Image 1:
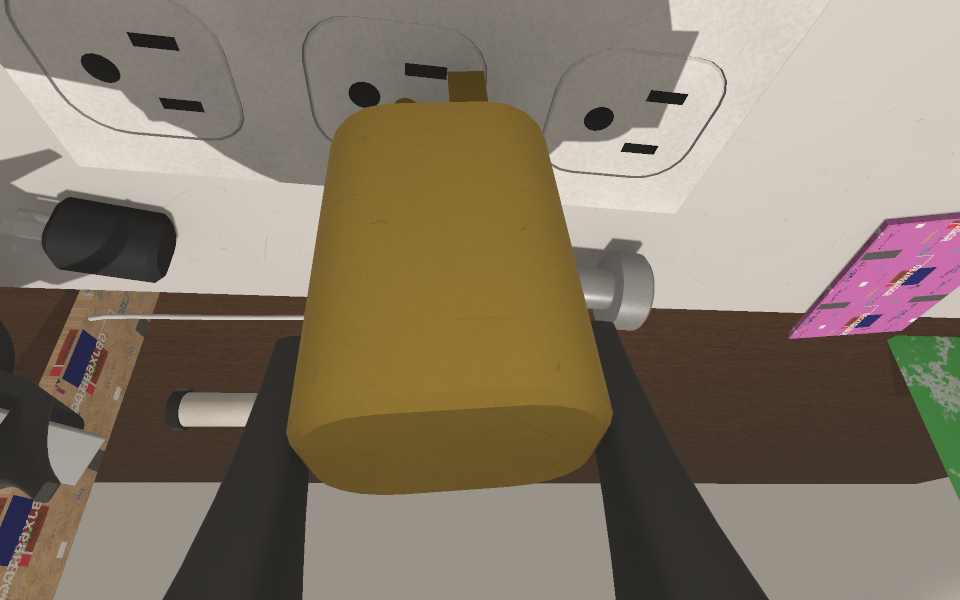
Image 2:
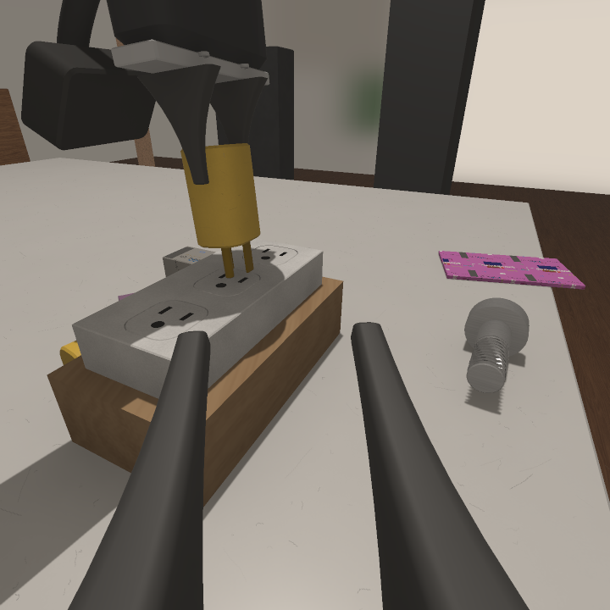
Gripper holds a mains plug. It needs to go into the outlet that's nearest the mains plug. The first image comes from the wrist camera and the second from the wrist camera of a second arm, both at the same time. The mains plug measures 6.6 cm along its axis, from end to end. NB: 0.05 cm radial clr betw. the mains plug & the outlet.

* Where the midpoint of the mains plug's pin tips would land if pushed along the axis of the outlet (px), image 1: (438, 102)
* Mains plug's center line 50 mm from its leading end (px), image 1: (448, 335)
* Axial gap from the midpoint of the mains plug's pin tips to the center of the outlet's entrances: 1.4 mm
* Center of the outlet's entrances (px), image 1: (396, 98)
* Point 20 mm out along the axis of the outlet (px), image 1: (388, 179)
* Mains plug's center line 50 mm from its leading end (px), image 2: (221, 179)

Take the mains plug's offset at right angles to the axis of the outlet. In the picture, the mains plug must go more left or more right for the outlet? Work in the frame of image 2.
More left
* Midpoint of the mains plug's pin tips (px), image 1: (437, 107)
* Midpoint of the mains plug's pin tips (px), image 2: (235, 273)

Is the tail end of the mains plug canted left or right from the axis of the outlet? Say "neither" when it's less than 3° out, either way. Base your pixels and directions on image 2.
Left

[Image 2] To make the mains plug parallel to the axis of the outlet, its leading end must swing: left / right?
Left
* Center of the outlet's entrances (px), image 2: (227, 281)

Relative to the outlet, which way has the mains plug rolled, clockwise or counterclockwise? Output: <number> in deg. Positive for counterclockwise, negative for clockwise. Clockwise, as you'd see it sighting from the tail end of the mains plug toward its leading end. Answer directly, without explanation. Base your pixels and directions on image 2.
6
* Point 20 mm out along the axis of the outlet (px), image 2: (224, 245)

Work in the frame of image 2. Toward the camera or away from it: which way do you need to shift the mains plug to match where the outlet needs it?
Toward

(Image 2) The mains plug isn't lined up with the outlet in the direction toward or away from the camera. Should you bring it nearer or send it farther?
Nearer

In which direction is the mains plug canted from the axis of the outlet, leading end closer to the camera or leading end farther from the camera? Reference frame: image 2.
Closer

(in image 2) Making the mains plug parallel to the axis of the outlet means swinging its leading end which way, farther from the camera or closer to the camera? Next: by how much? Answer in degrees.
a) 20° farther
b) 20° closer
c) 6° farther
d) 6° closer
c
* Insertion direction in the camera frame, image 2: [-0.01, 0.88, 0.47]
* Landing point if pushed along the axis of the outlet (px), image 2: (235, 276)
